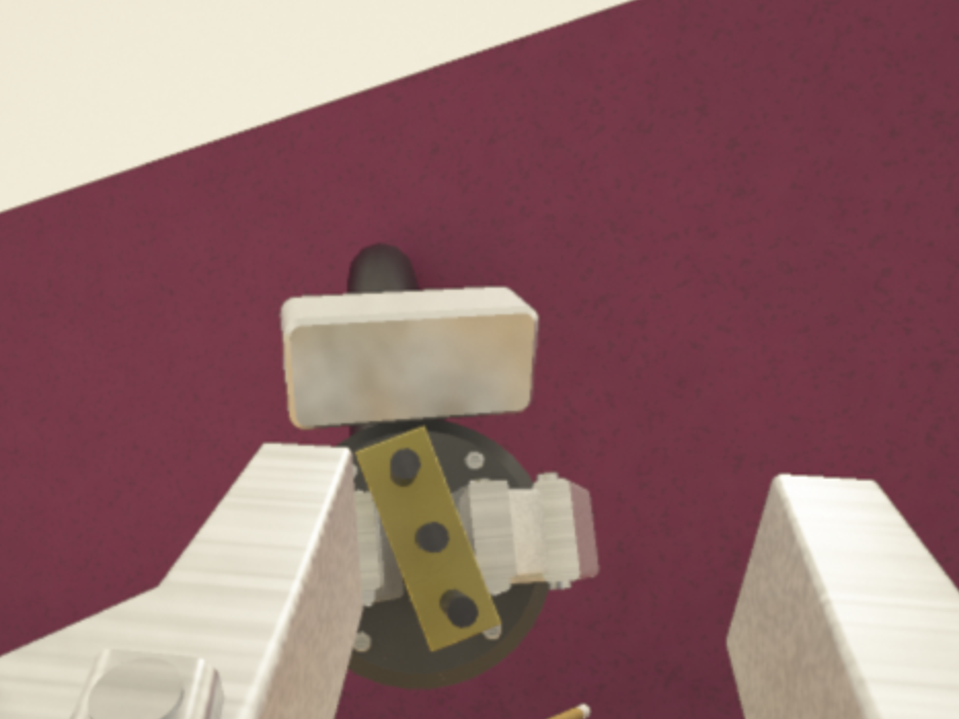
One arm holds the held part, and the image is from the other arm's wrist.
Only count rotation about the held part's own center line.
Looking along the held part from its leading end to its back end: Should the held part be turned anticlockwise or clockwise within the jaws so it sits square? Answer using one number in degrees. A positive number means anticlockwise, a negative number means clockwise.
-16
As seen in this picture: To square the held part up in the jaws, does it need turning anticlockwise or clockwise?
Clockwise
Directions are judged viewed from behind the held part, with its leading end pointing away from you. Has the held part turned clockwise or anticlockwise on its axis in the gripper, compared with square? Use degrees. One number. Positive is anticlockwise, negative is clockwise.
-16
